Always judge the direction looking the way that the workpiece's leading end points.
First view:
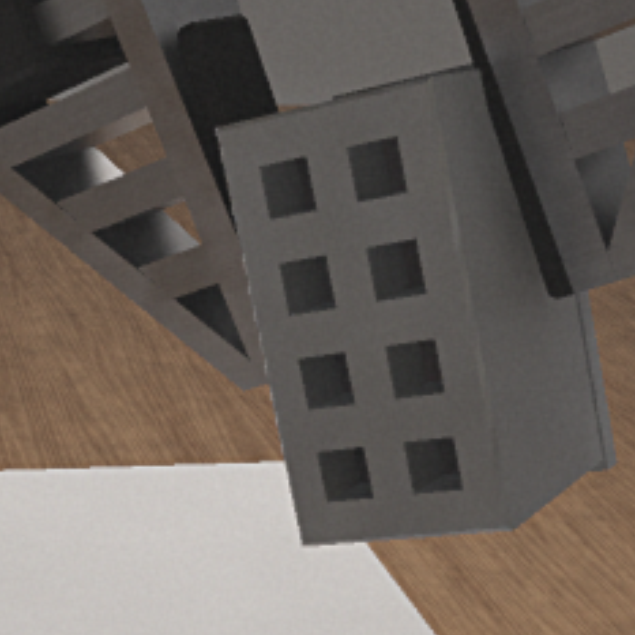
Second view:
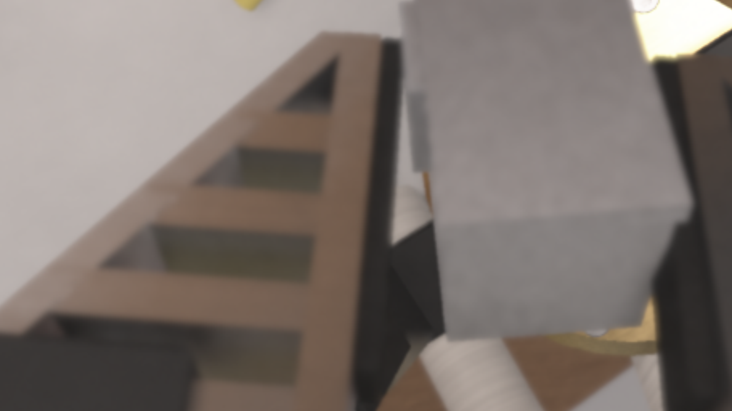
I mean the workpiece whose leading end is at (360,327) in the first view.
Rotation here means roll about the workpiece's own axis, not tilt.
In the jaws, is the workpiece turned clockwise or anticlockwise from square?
Anticlockwise
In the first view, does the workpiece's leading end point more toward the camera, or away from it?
Toward
